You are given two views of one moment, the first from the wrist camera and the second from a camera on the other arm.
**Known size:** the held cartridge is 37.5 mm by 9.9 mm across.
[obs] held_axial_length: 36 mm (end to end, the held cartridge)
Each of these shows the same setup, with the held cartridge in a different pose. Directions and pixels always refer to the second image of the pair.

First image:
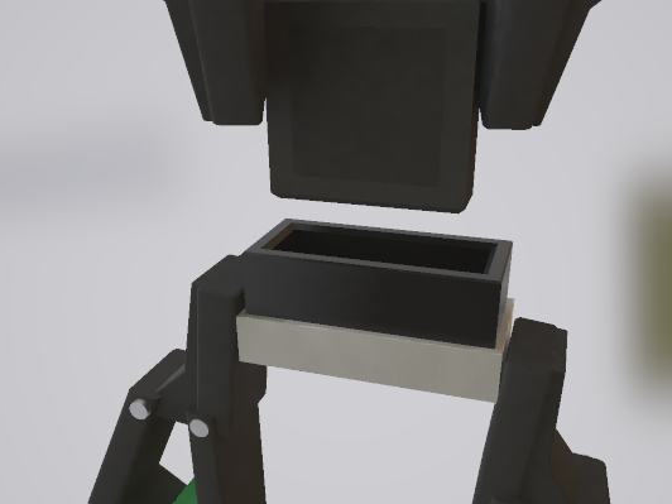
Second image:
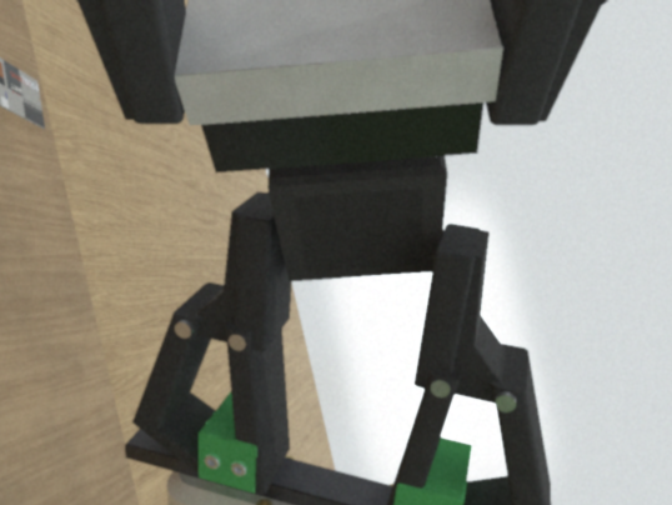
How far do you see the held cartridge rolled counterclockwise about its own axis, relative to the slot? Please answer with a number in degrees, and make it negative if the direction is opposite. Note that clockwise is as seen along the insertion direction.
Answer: 0
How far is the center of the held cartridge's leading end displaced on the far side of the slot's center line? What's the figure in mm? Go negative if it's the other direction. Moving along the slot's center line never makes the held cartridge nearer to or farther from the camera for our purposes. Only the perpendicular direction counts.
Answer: 0
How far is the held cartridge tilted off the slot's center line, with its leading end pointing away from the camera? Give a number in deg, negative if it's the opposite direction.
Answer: 0
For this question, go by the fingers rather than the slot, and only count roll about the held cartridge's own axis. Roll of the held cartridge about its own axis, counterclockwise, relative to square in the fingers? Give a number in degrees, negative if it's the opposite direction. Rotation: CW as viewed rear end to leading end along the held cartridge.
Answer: -17
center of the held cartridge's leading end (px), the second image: (355, 159)
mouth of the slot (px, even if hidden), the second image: (343, 125)

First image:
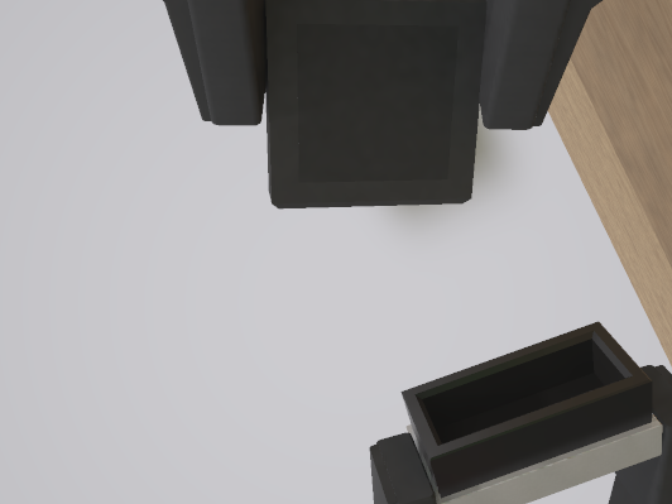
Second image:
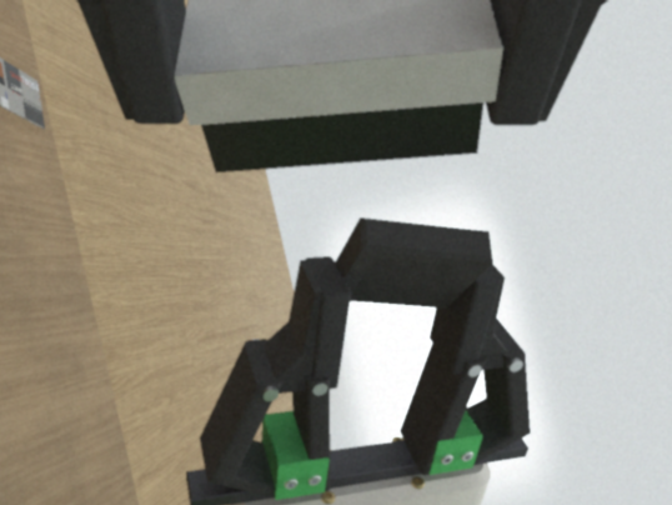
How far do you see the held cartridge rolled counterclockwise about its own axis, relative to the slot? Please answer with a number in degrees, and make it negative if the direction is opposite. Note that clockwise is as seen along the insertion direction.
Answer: -1
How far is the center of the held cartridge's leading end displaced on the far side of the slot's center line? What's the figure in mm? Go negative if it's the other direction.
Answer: 12
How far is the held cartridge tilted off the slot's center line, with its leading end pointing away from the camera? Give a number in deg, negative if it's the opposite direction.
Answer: -11
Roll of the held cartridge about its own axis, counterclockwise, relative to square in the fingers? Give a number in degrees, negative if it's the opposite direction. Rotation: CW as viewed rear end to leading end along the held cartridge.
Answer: 9
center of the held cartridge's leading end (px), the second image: (429, 238)
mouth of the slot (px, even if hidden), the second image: (343, 125)

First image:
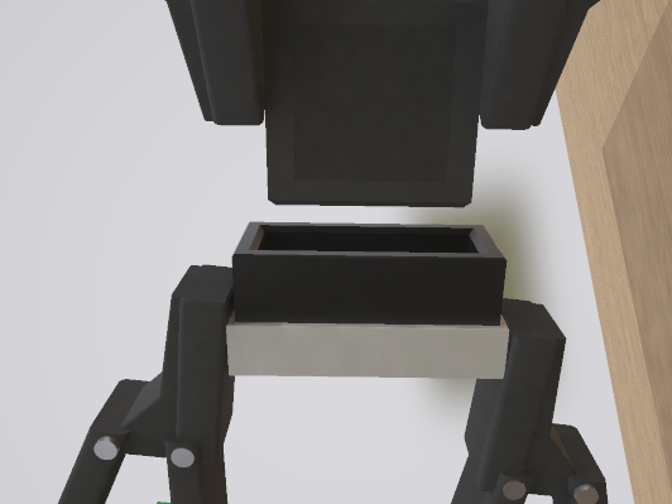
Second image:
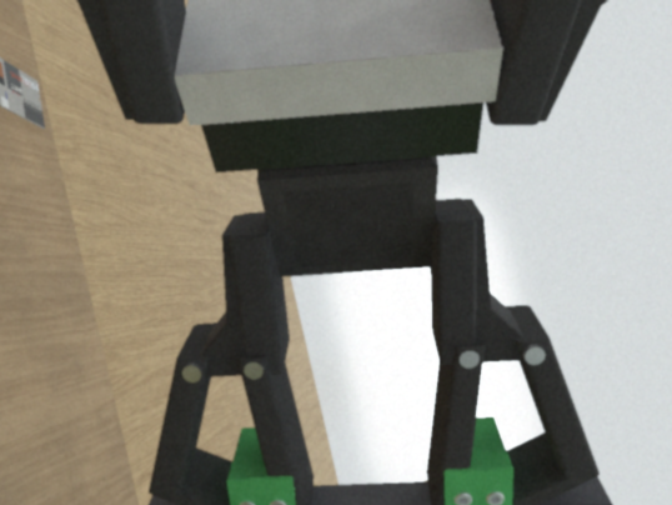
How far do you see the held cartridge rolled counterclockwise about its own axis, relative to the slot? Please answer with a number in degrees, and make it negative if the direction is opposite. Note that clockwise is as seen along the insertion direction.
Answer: 0
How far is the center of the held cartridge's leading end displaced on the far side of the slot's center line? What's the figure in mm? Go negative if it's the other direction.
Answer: 0
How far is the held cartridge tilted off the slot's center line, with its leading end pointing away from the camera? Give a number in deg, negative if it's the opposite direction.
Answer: 0
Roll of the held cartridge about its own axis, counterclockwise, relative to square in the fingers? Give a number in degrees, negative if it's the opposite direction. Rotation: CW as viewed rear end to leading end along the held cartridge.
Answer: 0
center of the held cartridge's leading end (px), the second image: (345, 153)
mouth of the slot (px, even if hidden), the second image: (343, 125)

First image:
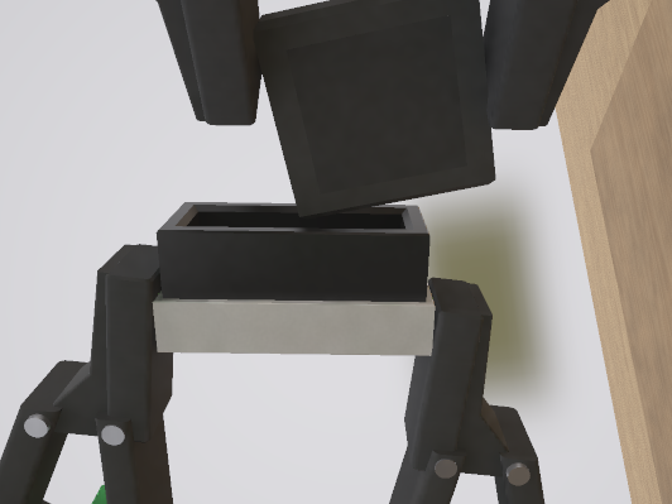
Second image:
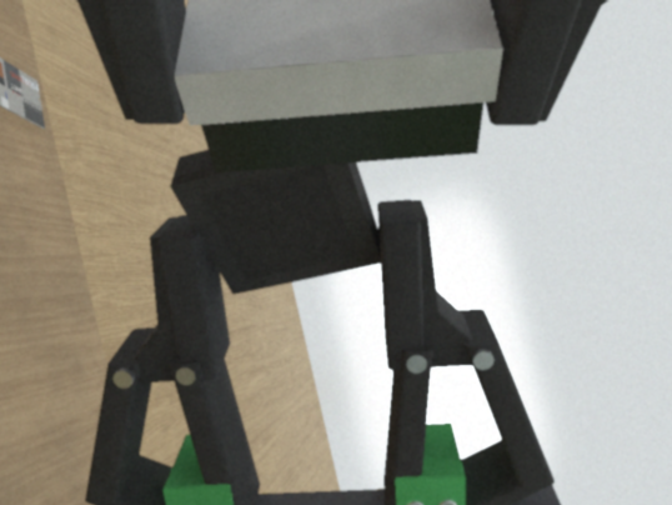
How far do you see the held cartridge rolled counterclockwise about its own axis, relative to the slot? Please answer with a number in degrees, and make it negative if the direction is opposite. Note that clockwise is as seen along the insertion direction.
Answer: 0
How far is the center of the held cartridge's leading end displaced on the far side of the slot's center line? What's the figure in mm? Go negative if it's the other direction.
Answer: 3
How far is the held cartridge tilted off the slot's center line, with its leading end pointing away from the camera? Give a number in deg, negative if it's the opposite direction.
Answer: 11
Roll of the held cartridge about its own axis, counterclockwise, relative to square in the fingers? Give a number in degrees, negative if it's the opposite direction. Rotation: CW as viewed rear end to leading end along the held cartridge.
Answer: 1
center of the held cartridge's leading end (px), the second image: (252, 146)
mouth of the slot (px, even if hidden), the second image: (343, 125)
